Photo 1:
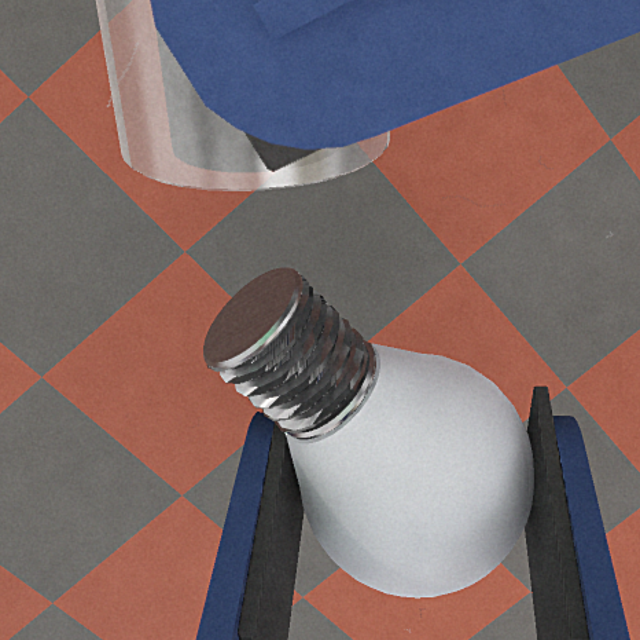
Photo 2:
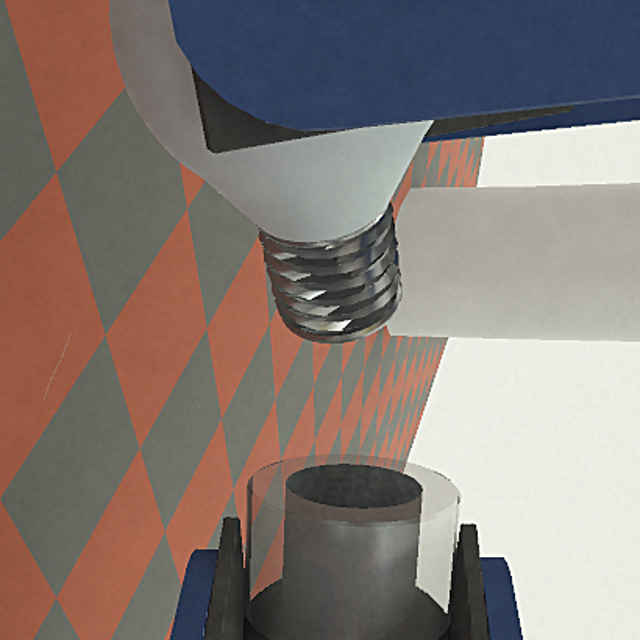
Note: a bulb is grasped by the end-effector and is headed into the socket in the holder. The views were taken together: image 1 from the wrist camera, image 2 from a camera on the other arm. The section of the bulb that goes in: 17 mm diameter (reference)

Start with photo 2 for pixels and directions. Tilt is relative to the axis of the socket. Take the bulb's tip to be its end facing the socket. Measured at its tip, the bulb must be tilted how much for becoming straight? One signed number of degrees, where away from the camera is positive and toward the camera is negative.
-35°

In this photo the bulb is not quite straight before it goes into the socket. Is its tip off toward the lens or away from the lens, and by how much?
Away from the lens, 35°

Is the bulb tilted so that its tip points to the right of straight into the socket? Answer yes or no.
yes

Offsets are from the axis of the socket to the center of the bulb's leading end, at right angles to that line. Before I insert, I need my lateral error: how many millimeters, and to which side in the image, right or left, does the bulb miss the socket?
3.0 mm, left

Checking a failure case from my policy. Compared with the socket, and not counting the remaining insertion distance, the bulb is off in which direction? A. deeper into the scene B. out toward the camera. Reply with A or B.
A

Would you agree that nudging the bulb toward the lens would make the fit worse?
No
